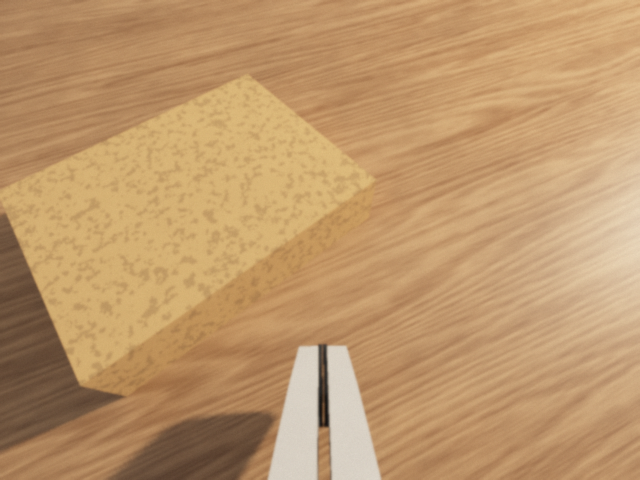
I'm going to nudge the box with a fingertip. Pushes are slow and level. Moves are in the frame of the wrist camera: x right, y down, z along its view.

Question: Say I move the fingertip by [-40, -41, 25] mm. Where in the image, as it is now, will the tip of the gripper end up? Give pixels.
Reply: [217, 227]

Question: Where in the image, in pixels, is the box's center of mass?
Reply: [198, 205]

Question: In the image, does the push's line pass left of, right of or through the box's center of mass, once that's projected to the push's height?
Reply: Through it

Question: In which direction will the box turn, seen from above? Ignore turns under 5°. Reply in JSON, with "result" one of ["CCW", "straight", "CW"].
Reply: {"result": "straight"}

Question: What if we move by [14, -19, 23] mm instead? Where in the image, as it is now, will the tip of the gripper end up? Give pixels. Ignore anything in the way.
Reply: [361, 284]
